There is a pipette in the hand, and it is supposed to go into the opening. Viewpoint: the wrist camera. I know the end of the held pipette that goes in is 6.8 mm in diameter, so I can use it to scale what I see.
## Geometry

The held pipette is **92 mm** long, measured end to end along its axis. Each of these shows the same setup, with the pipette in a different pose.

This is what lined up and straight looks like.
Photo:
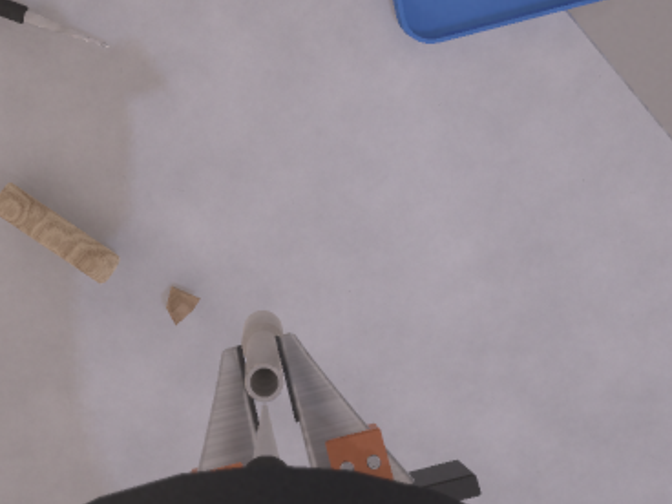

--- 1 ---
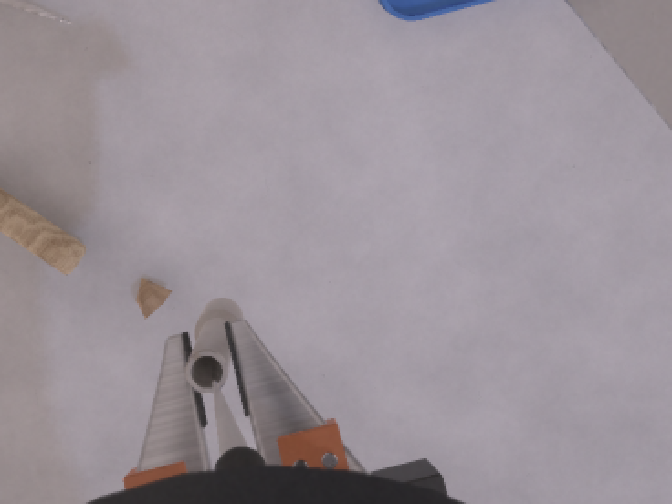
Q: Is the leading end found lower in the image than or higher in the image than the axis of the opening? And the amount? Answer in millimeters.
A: Lower, 2.1 mm
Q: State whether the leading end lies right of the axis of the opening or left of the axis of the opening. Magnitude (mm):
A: Right, 2.2 mm
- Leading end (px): [214, 383]

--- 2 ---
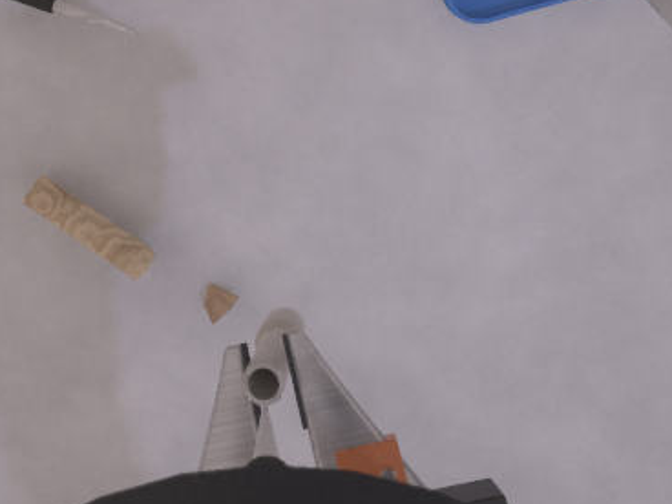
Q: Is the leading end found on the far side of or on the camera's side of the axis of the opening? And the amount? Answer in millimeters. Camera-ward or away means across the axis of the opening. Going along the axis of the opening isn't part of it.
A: Far side, 4.4 mm
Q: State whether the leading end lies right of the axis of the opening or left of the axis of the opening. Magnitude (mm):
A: Right, 2.3 mm
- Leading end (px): [264, 407]

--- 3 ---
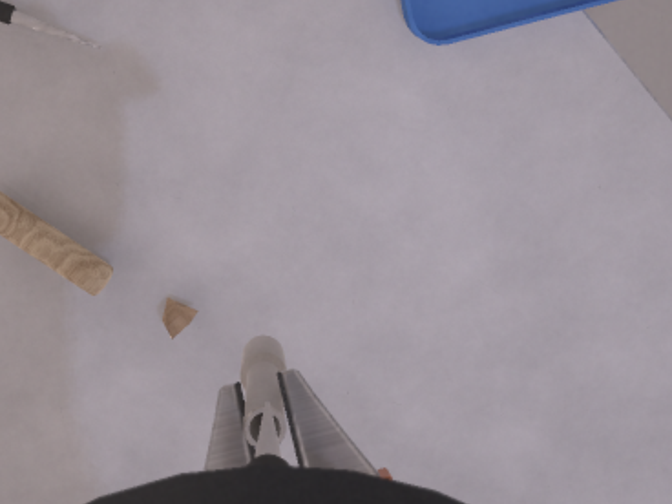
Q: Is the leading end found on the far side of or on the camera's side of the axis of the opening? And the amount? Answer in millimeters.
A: Camera's side, 7.7 mm
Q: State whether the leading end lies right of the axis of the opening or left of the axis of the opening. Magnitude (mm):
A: Right, 0.9 mm
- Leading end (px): [267, 403]

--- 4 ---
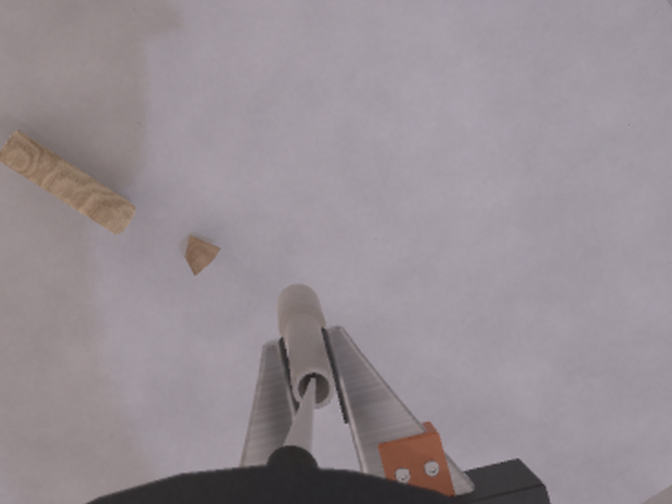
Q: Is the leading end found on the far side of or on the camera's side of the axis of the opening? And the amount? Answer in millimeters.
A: Camera's side, 3.3 mm
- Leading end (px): [313, 380]
